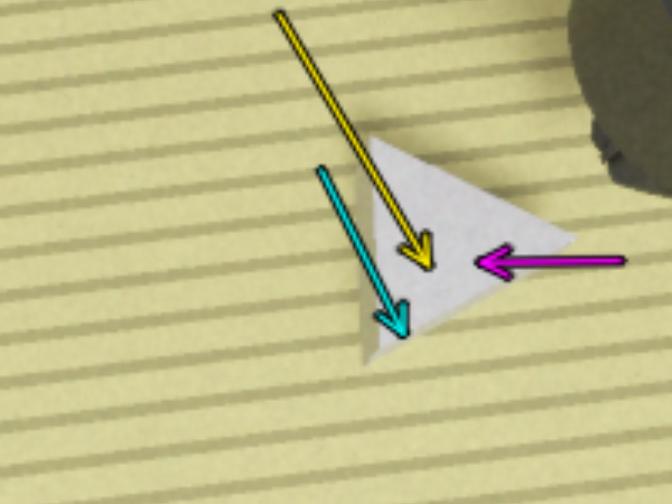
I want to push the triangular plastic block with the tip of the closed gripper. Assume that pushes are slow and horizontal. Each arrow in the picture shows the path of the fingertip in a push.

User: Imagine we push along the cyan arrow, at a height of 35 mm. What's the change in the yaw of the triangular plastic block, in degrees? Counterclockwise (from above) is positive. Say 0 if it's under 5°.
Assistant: 20
